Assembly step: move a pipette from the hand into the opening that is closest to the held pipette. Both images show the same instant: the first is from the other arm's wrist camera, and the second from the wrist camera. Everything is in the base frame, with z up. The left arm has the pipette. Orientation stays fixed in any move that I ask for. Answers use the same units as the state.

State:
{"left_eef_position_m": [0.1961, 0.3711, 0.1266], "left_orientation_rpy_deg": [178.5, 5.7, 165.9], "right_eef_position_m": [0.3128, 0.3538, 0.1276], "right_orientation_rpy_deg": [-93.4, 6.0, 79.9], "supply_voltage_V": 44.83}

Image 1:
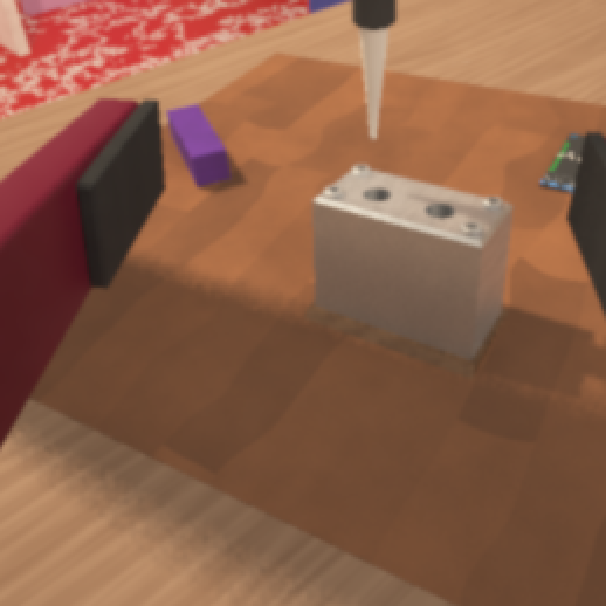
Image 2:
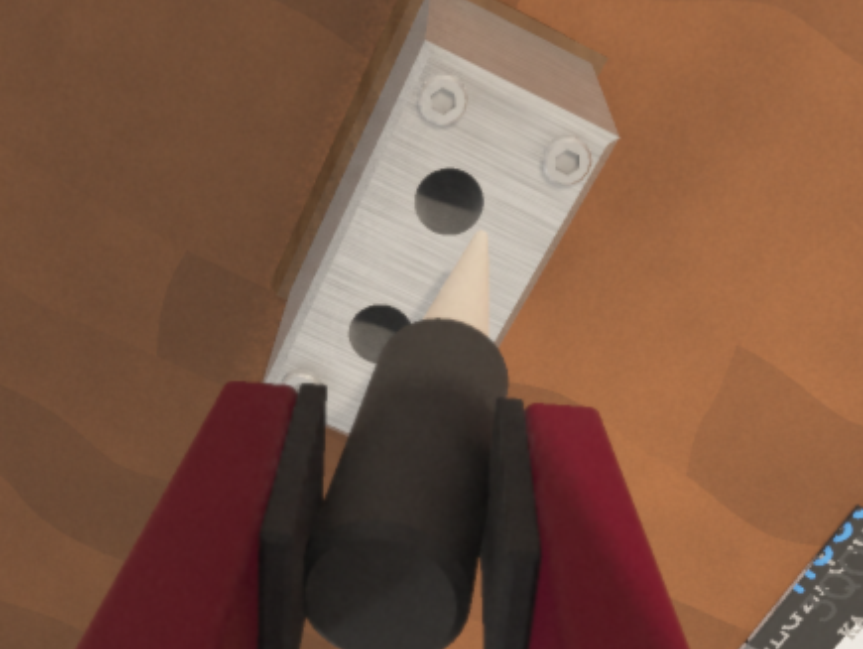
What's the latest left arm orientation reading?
[178.5, 5.7, 165.9]
